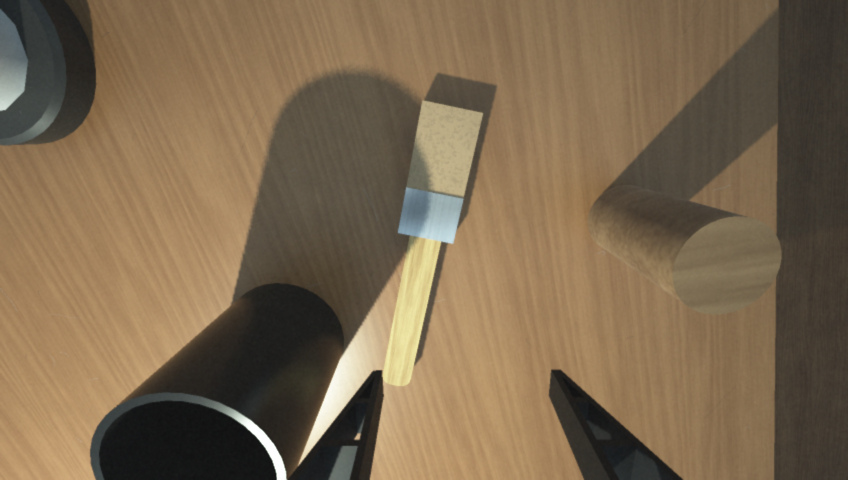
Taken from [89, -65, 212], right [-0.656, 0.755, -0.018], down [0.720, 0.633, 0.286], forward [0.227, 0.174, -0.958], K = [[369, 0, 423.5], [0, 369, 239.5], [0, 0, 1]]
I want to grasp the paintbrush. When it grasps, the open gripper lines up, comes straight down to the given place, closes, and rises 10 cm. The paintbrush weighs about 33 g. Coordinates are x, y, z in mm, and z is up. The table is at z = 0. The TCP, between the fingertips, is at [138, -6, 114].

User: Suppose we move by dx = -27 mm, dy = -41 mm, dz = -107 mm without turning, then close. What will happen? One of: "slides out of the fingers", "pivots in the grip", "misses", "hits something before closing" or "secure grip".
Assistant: secure grip

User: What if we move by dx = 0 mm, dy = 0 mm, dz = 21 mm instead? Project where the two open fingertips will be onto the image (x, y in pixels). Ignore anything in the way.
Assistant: [373, 435] and [574, 435]

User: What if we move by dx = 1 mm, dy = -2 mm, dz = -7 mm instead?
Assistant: [379, 367] and [536, 367]

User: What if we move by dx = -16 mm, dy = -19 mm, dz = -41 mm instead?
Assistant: [383, 264] and [513, 262]
